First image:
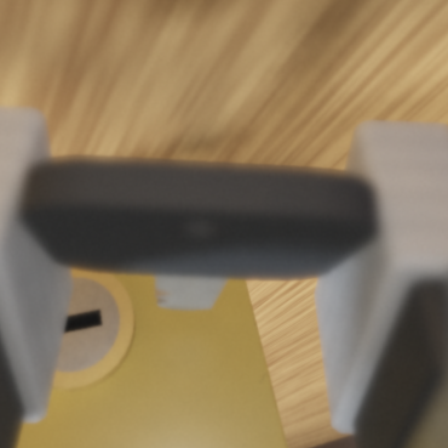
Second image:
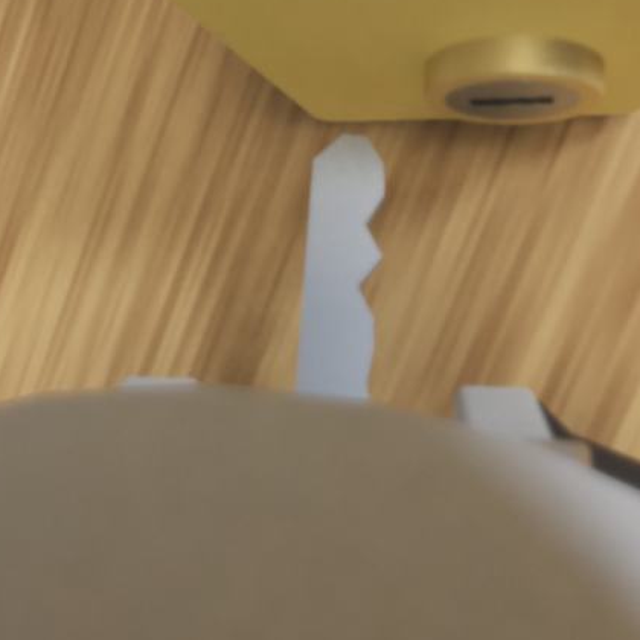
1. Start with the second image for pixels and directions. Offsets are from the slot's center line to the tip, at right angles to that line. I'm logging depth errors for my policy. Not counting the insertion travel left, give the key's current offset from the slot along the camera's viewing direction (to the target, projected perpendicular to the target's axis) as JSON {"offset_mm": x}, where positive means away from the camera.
{"offset_mm": 2.0}
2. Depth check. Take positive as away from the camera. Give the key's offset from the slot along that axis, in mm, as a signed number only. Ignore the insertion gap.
+2.0
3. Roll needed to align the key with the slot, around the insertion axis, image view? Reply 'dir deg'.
ccw 13.8
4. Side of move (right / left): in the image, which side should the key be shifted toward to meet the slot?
Right
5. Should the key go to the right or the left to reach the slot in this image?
The right
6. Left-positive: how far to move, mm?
-16.9 mm
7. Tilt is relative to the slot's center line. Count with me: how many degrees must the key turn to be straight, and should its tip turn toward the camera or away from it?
8.5 degrees, toward the camera.
